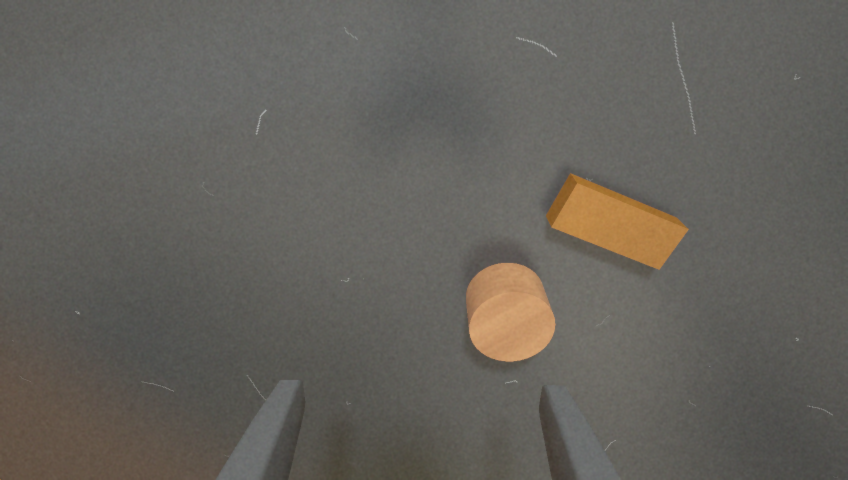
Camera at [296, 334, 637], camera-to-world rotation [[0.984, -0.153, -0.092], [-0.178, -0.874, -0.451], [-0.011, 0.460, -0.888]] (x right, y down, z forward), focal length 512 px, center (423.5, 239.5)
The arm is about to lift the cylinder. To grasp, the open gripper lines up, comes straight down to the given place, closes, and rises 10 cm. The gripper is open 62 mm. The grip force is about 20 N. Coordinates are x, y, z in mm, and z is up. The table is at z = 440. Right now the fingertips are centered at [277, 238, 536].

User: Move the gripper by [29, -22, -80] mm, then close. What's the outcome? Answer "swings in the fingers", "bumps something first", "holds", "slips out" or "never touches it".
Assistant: slips out

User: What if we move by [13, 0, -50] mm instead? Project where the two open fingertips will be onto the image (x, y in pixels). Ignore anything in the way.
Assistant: [371, 283] and [550, 287]

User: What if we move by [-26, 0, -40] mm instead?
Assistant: [254, 316] and [438, 320]
